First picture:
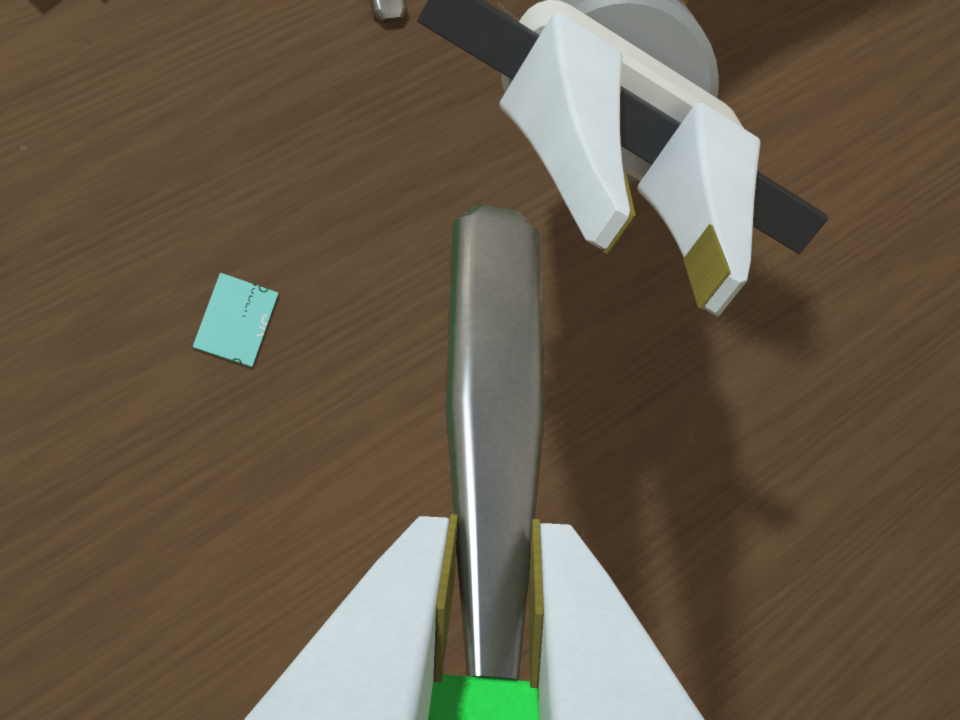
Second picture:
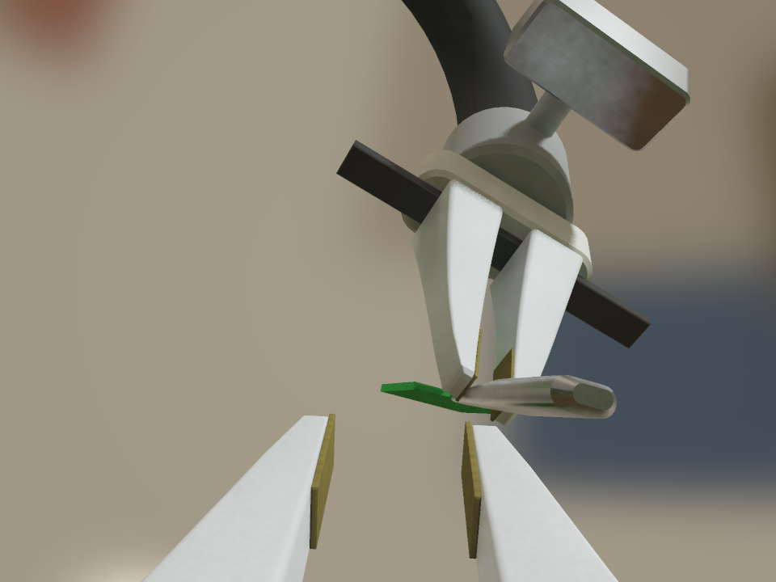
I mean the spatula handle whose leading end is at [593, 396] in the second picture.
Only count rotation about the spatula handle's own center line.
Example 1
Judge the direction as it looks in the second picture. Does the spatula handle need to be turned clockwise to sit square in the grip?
Yes

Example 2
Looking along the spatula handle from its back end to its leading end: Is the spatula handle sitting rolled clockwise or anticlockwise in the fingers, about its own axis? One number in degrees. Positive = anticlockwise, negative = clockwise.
-15
